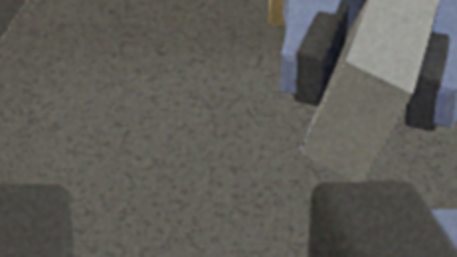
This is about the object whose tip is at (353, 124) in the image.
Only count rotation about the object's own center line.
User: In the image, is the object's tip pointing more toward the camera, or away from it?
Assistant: toward
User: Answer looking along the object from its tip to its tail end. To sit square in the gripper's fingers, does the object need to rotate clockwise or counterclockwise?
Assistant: counterclockwise
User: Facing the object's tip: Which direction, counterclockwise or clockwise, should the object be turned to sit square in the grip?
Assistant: counterclockwise
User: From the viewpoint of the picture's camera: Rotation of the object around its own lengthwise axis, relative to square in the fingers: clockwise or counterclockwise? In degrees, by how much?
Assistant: 18 degrees clockwise
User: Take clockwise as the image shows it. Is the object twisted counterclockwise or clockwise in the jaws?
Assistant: clockwise
